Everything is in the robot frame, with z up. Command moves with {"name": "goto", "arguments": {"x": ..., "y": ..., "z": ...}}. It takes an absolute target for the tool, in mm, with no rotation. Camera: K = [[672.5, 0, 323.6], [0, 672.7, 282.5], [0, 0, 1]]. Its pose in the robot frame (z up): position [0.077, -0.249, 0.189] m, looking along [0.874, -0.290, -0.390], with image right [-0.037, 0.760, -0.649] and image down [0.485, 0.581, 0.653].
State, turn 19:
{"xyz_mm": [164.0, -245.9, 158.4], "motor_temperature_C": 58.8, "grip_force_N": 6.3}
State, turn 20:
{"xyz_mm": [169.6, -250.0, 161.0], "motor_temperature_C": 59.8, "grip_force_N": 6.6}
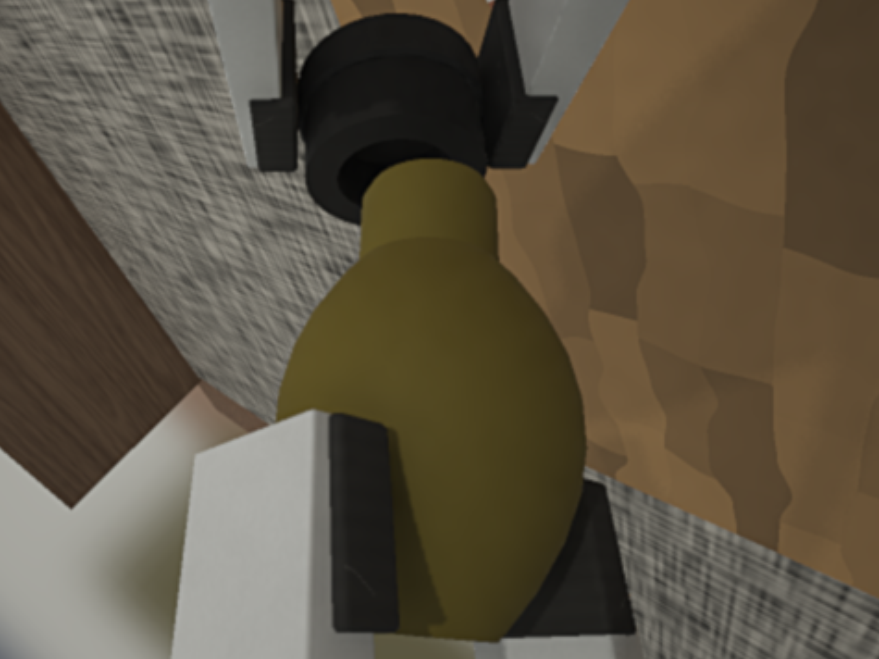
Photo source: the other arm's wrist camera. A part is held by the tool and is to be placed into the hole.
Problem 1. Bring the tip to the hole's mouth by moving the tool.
{"name": "goto", "arguments": {"x": 180.9, "y": -260.6, "z": 154.0}}
